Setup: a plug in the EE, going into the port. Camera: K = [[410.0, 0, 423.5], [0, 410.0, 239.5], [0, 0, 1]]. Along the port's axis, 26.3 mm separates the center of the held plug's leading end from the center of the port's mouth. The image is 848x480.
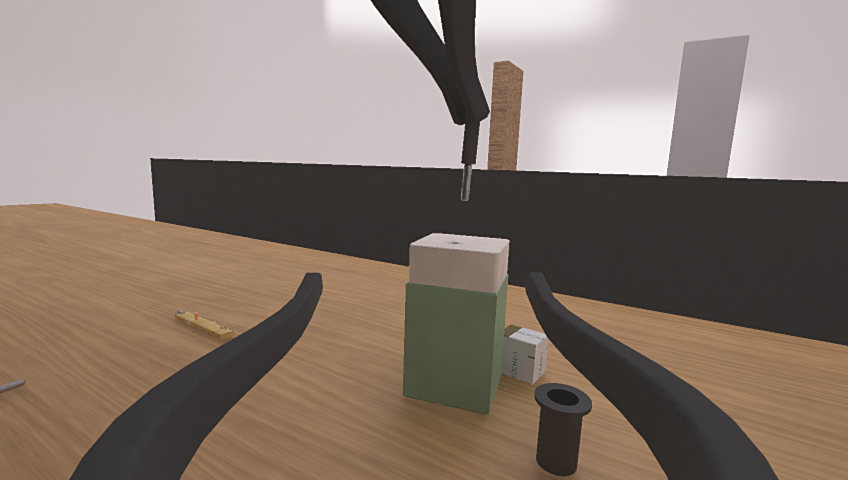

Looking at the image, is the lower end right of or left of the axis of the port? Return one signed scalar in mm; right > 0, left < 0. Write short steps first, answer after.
Lower end at [464, 200], port at [455, 243]
Gap along the axis ≈ 26.3 mm
Pushed straight in, it lands at [461, 252]
Its miss has a component of 6.9 px right
Scale that way ≈ 1.86 px/mm
Offset = 6.9 / 1.86 = 3.7 mm
=> 3.7
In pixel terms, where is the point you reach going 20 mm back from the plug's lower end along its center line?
[468, 159]
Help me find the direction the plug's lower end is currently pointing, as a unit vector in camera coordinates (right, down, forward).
[-0.08, 0.97, 0.21]
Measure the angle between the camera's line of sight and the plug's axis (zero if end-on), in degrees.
84
